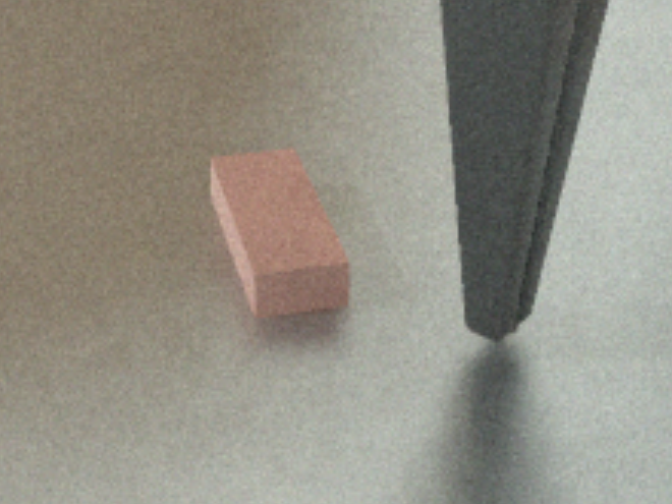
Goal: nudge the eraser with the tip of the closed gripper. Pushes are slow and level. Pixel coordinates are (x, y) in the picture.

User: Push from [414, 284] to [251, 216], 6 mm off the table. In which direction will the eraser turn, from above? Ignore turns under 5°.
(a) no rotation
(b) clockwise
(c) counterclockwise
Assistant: b
